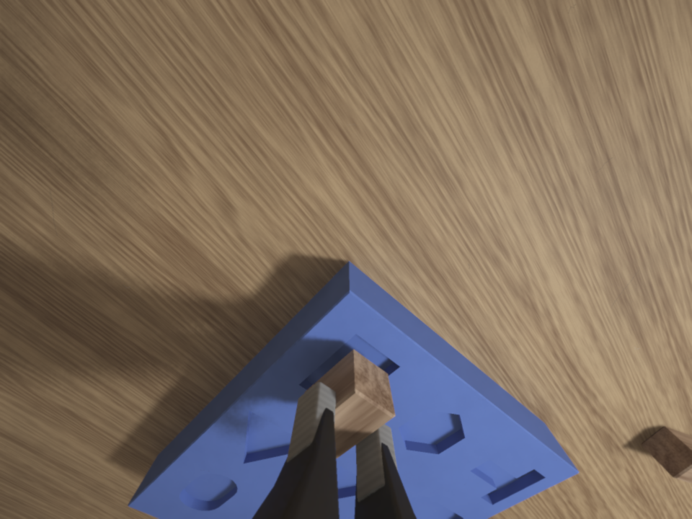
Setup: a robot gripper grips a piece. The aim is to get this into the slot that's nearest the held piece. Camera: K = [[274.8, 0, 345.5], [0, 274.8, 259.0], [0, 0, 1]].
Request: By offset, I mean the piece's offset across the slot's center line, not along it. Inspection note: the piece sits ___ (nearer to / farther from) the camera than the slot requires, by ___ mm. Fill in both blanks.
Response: Nearer to, 1.1 mm
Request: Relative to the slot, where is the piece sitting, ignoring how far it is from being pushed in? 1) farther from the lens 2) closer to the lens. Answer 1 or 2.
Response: 2
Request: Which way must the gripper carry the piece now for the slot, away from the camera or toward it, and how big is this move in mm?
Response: Away from the camera, 1.1 mm.
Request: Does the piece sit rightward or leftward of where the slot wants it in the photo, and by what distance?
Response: Leftward, 1.5 mm
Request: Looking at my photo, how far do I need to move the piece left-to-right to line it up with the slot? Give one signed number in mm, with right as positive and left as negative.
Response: +1.5 mm
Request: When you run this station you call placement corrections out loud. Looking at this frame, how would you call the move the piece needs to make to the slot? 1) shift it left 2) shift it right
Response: 2
